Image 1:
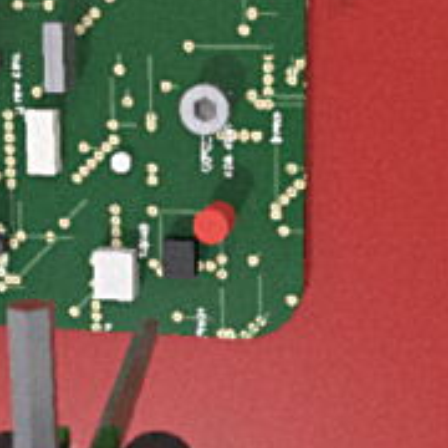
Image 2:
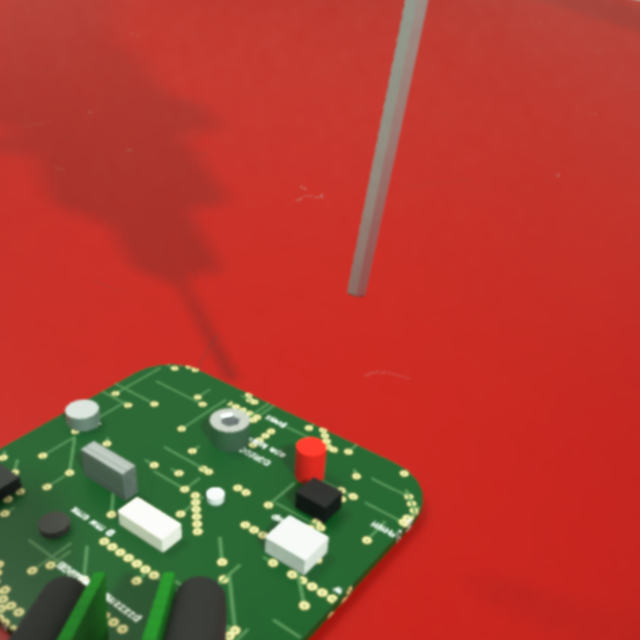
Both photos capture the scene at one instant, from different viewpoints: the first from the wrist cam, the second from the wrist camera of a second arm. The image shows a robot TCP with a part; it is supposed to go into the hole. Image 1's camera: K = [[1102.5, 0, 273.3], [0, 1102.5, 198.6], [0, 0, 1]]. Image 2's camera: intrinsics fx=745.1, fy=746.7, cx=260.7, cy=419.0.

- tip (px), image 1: (149, 326)
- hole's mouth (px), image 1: (204, 109)
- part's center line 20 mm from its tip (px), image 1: (129, 382)
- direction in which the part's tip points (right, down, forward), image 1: [0.00, -0.20, 0.98]
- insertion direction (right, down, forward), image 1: [0.16, -0.19, 0.97]
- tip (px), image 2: (356, 293)
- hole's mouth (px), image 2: (229, 419)
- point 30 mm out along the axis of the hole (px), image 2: (229, 276)
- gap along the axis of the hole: 34.8 mm
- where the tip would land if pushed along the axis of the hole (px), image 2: (336, 472)
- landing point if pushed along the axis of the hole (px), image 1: (207, 261)
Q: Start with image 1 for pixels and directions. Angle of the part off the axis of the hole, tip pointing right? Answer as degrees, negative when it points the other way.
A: -9
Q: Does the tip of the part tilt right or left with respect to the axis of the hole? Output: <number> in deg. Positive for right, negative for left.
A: -9
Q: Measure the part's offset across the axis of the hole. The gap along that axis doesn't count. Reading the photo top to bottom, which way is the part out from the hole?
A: Toward the bottom
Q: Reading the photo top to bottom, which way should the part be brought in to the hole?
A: Toward the top
